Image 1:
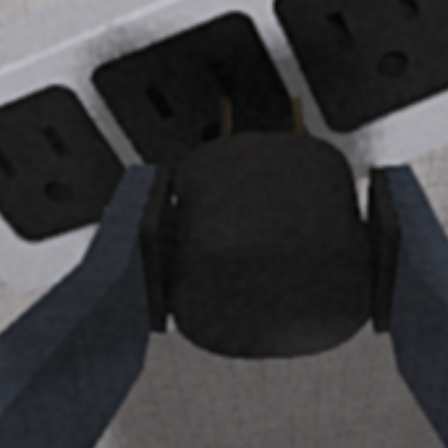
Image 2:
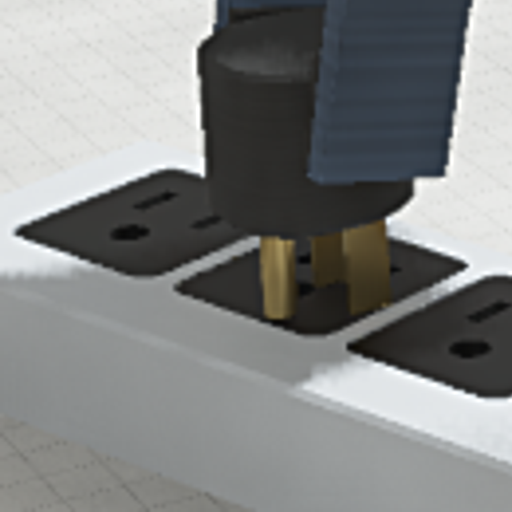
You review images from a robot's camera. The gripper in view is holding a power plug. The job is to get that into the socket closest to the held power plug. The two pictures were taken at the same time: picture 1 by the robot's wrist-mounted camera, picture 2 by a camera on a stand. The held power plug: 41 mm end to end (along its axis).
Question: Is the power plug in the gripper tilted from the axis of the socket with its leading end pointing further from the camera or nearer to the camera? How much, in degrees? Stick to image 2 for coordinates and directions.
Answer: Nearer, 1 deg
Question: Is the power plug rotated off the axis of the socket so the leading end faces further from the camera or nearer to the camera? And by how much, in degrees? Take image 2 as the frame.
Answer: Nearer, 1 deg
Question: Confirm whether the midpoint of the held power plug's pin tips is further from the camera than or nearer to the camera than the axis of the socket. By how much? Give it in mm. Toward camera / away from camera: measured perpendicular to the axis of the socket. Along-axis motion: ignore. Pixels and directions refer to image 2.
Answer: Nearer, 11.5 mm
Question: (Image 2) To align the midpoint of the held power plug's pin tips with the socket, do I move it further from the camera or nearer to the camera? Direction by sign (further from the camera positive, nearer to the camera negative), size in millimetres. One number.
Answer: +11.5
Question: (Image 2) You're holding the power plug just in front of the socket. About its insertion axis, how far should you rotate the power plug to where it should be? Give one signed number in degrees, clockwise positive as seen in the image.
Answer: -22°
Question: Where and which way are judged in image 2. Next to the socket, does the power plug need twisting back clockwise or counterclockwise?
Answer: counterclockwise
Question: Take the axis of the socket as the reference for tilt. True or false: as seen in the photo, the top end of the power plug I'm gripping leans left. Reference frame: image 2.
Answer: True
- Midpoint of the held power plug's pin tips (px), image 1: (261, 132)
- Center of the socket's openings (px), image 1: (203, 112)
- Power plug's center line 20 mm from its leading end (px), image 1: (266, 207)
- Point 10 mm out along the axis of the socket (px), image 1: (204, 145)
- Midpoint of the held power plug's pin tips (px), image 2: (319, 304)
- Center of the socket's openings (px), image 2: (322, 276)
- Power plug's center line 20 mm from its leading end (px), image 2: (311, 177)
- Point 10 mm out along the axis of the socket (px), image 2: (322, 214)
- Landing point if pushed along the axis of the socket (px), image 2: (319, 307)
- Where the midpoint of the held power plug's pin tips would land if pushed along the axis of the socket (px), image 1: (261, 130)
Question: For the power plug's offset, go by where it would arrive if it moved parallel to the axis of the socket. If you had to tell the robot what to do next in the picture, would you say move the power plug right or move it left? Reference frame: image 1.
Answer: I'd say move it left.
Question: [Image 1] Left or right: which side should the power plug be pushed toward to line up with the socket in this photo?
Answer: left
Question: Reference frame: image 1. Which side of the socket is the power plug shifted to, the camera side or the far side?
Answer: The far side, 5.3 mm.
